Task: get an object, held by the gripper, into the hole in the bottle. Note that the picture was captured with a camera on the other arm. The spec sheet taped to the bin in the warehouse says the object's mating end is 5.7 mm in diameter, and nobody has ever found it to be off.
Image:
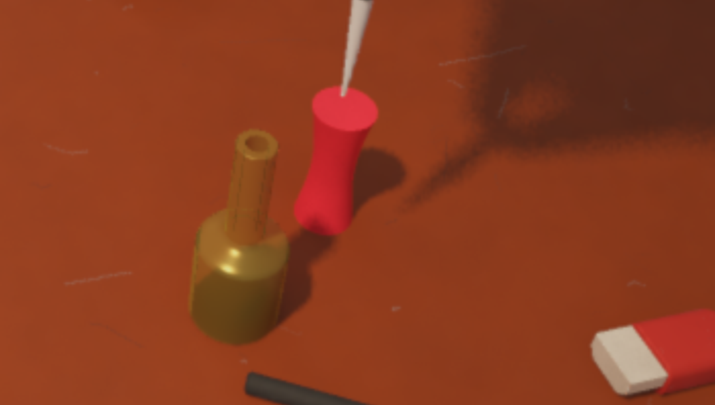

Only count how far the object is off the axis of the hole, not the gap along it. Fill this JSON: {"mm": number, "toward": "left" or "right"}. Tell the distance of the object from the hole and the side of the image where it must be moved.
{"mm": 21.9, "toward": "left"}

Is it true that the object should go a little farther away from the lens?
No

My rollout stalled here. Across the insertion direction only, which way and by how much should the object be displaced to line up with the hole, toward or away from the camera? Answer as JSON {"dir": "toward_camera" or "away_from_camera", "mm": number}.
{"dir": "toward_camera", "mm": 13.0}

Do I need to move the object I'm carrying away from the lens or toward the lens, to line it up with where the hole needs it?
I need to move it toward the lens.
